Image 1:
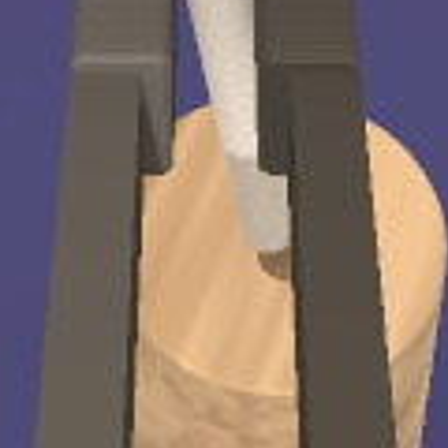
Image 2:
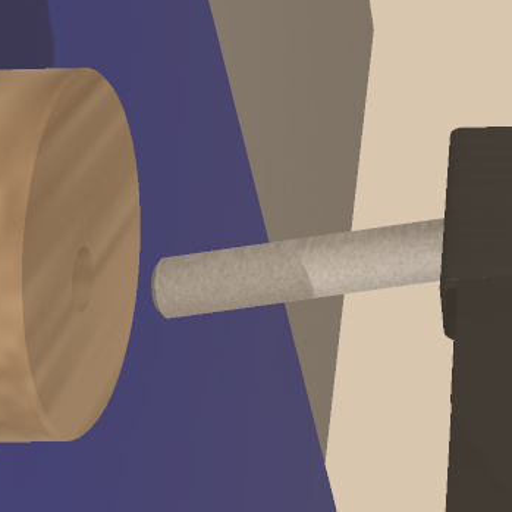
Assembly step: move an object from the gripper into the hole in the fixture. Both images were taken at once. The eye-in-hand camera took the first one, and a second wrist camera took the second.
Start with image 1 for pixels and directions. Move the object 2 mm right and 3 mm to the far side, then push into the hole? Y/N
No. Swing the object's back end 9° right, pivoting on its tip. Then make that move, and push it straight in.
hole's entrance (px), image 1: (287, 253)
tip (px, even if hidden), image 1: (271, 230)
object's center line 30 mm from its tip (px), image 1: (223, 14)
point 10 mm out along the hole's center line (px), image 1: (290, 192)
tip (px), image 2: (160, 288)
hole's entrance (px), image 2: (82, 279)
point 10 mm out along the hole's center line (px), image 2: (189, 277)
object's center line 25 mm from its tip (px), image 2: (429, 251)
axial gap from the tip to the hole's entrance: 8 mm
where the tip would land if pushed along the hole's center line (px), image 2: (69, 290)
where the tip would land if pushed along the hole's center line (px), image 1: (269, 281)
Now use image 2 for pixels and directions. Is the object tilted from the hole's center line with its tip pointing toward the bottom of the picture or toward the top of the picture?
down
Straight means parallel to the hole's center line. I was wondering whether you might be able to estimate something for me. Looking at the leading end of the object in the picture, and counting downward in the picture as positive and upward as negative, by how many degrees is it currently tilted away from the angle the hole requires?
+6°
